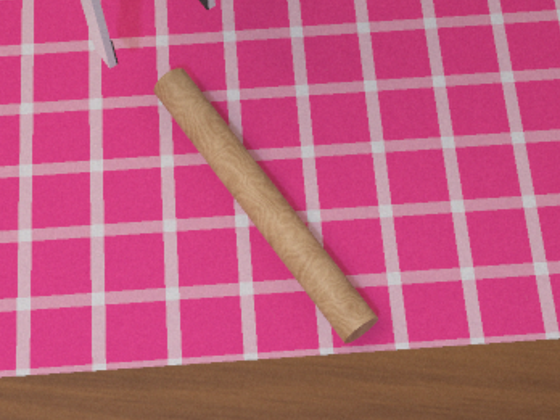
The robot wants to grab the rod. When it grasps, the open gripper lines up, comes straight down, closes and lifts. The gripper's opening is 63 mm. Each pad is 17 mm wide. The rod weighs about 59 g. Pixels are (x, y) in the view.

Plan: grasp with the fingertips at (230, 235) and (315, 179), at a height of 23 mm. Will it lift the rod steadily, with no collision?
No.
